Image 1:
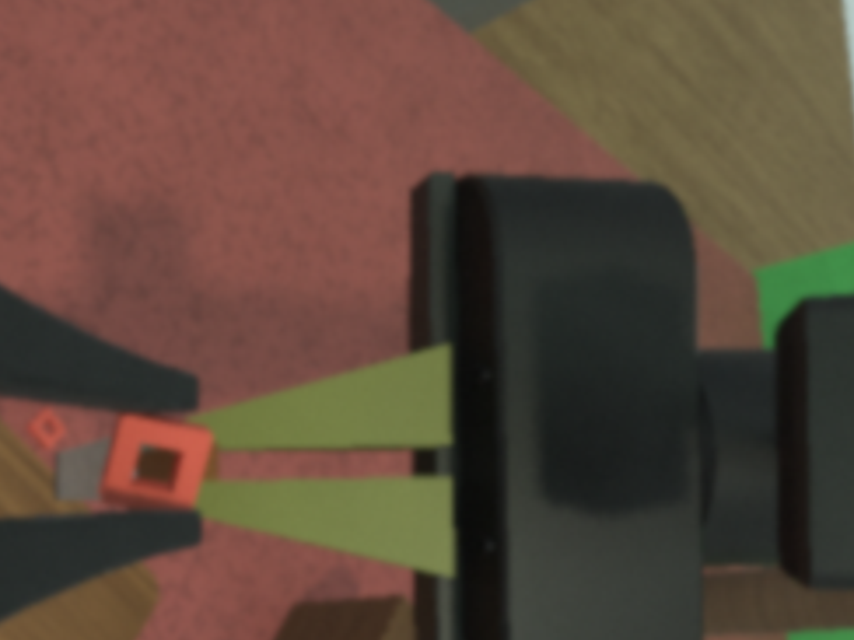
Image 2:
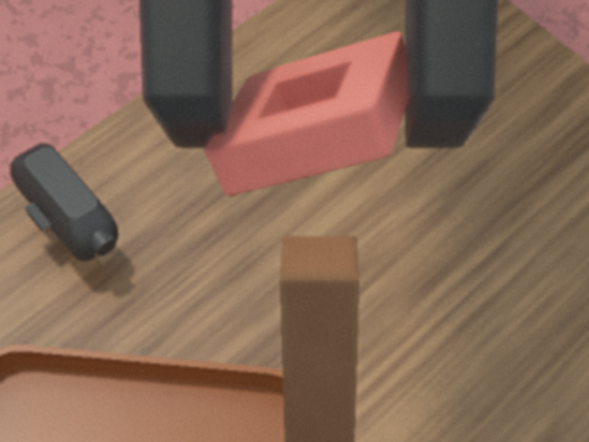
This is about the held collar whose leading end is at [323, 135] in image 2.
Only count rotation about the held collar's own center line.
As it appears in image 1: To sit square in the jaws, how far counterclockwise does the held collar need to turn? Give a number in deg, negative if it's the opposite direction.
+12.4
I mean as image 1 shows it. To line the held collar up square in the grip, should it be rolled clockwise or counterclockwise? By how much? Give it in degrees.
Counterclockwise, 12.4°
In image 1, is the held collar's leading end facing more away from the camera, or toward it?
Away
